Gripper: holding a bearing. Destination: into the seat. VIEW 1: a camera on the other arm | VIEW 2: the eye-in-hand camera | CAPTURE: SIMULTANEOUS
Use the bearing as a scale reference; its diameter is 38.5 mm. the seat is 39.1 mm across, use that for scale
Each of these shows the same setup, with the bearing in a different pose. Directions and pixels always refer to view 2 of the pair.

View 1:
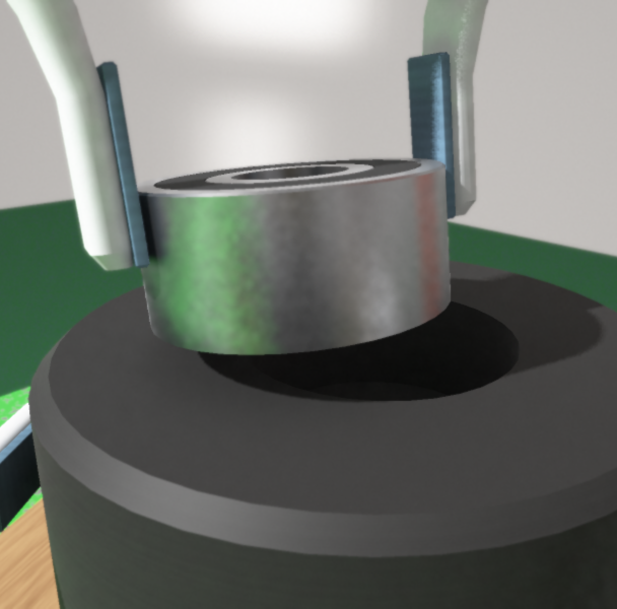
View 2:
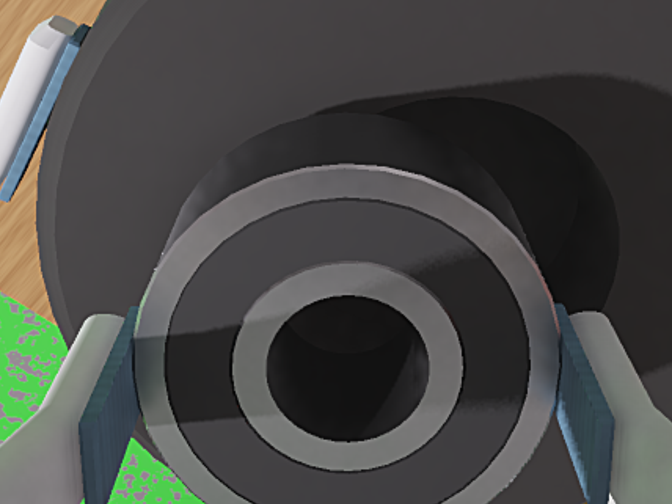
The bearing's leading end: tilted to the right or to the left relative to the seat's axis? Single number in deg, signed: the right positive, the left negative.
2.1
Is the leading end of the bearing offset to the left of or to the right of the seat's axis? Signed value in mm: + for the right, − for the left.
-11
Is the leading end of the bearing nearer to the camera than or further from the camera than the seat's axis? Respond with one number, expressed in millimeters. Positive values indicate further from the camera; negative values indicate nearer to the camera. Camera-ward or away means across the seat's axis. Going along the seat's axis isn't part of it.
-3
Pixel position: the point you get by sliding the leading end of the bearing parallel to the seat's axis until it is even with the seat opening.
(344, 260)

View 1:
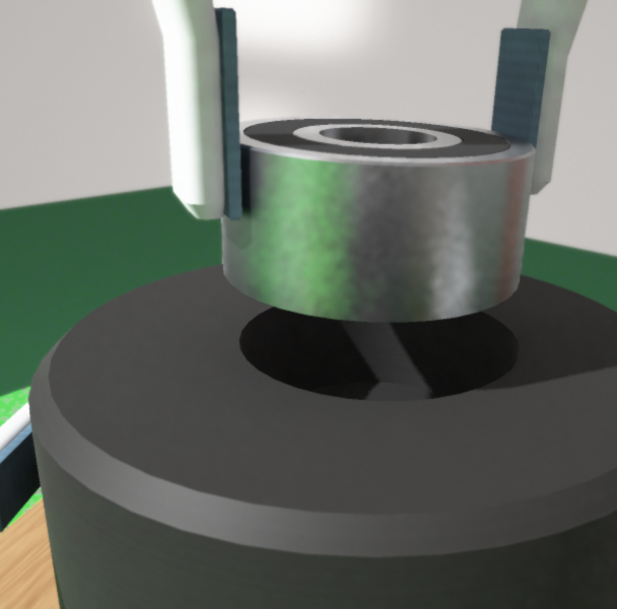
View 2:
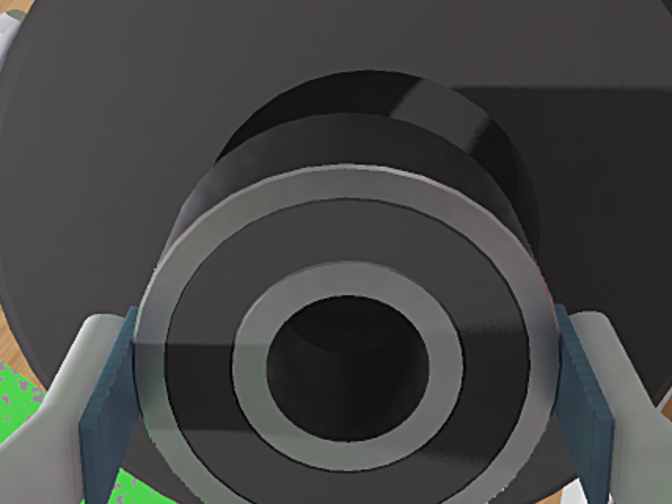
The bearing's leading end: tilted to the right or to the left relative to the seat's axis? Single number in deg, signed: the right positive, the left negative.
0.1
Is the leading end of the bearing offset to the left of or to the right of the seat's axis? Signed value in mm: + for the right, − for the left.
-3
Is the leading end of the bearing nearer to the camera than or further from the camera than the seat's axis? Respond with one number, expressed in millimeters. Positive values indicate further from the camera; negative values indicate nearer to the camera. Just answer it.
2
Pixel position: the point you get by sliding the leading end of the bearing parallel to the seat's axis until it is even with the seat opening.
(347, 251)
